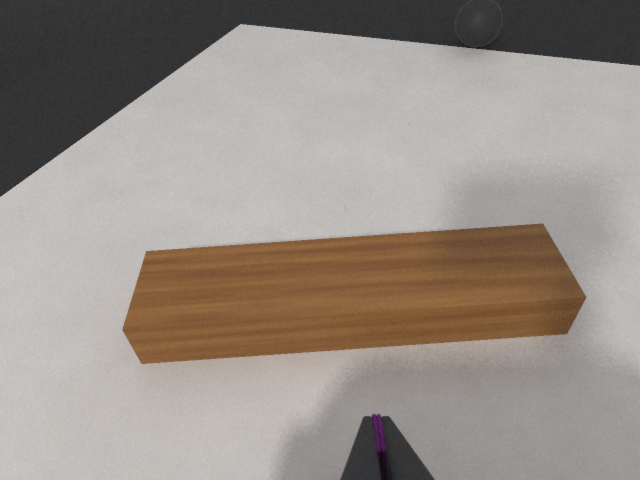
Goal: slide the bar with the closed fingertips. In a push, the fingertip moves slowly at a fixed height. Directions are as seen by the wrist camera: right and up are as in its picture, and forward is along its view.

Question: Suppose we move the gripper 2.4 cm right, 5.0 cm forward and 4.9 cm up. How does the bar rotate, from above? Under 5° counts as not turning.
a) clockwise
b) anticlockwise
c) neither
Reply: b

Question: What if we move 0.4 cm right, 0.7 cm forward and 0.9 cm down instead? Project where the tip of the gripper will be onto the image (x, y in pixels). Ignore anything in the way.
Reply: (384, 445)

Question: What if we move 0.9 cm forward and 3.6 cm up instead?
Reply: (373, 317)

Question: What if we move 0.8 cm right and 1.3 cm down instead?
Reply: (399, 467)

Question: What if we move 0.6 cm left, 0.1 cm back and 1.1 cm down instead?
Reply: (358, 463)
